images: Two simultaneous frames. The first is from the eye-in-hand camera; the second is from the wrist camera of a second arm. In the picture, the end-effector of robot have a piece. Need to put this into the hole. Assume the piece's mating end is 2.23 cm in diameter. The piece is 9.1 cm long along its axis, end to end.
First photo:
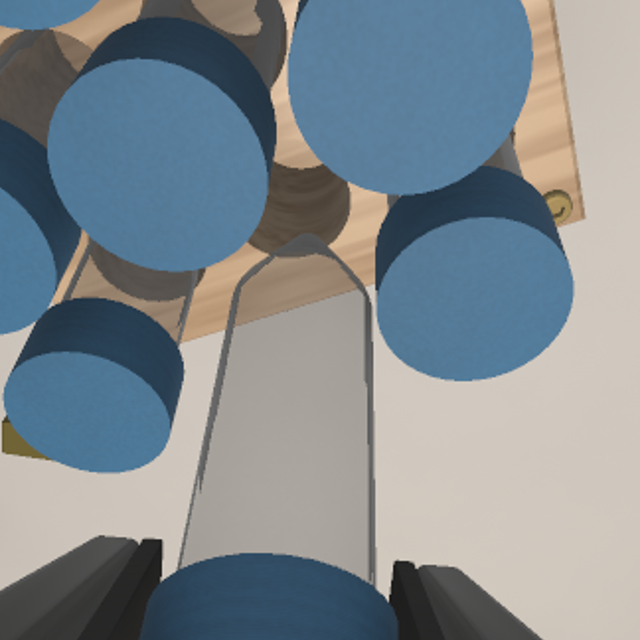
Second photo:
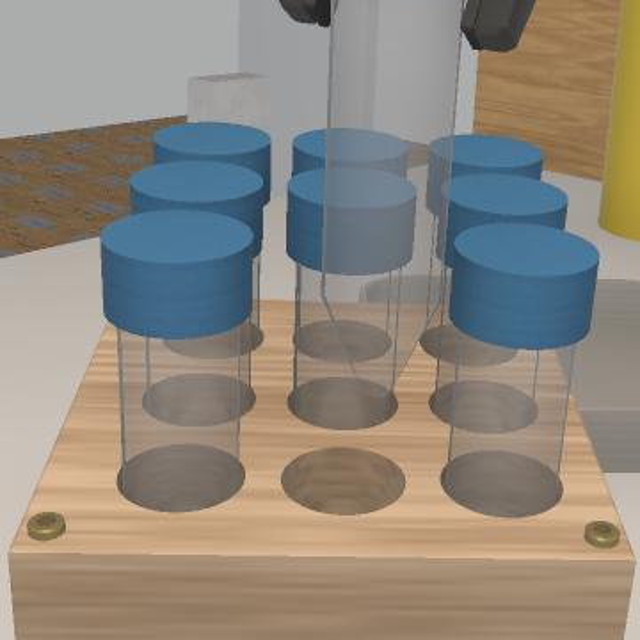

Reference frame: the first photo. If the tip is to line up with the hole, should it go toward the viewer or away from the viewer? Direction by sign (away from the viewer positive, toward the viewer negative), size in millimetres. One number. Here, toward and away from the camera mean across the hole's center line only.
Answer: +2.7
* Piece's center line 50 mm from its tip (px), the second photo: (390, 138)
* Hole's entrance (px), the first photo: (287, 202)
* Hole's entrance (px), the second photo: (343, 479)
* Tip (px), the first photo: (307, 247)
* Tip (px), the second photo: (375, 390)
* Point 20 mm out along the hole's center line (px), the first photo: (280, 257)
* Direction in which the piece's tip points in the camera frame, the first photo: [0.04, -0.73, 0.68]
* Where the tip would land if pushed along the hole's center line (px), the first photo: (312, 192)
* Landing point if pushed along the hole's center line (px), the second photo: (370, 479)
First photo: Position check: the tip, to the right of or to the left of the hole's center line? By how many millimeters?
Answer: Right, 4.7 mm
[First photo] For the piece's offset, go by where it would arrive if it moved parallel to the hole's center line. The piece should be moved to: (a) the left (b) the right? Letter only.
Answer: a
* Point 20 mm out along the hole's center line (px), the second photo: (347, 390)
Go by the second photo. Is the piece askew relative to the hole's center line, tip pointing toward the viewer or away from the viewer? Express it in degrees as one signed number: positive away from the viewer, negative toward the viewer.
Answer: 0
